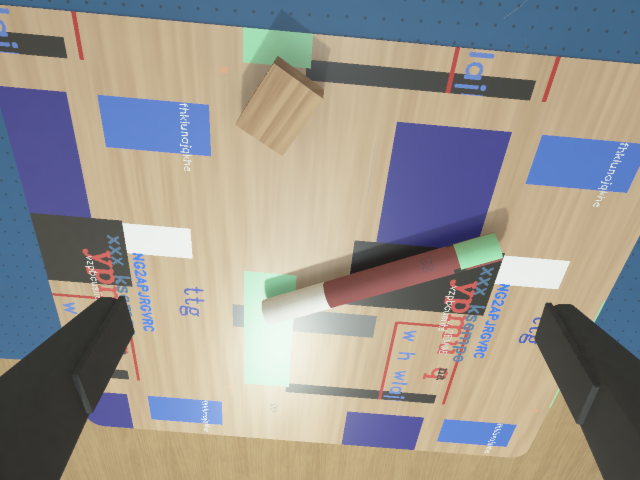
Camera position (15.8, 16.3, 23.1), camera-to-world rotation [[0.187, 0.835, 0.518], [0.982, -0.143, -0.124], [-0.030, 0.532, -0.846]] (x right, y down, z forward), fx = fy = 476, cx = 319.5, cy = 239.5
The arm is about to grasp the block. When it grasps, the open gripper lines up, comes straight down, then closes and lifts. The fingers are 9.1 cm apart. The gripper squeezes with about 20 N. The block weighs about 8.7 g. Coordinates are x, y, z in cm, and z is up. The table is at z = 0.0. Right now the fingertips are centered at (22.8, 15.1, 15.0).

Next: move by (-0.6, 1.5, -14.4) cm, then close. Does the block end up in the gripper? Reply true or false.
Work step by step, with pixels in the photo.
Open fingertips: (267, 97) and (462, 97)
Their height above the table: 0.7 cm
Way in: a finger hits the block at (263, 113).
Answer: false
